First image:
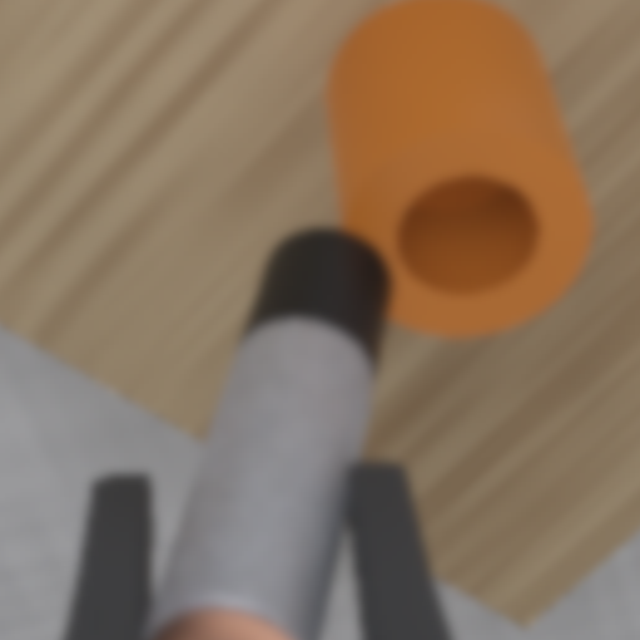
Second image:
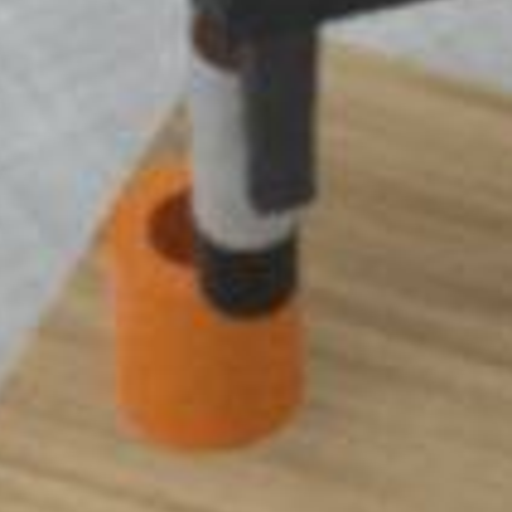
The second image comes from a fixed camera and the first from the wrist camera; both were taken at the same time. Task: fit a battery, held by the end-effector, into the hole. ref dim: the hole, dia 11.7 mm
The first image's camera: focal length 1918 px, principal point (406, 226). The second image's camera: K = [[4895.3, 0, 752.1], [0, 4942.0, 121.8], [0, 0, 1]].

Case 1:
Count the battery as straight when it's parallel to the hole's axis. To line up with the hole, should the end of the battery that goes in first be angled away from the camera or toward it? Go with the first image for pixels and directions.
toward
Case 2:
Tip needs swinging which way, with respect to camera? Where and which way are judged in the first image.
Toward the camera.
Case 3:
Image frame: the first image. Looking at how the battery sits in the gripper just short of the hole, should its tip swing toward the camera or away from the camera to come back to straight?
Its tip should swing 4° toward the camera.
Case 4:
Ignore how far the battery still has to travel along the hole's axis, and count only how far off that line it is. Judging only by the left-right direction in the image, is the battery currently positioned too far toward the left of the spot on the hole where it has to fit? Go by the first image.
Yes
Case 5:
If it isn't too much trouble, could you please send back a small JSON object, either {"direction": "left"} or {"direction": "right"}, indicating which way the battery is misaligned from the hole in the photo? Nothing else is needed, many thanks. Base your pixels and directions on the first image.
{"direction": "left"}
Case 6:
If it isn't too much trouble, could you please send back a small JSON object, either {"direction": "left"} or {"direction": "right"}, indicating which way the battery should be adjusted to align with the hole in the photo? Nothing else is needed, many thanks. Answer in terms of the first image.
{"direction": "right"}
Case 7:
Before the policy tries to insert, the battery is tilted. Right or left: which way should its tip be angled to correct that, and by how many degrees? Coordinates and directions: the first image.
Left, 11 degrees
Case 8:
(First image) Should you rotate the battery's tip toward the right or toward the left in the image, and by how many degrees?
Toward the left, 11°
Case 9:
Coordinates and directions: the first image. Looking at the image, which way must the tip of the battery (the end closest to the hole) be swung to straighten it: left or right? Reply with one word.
left
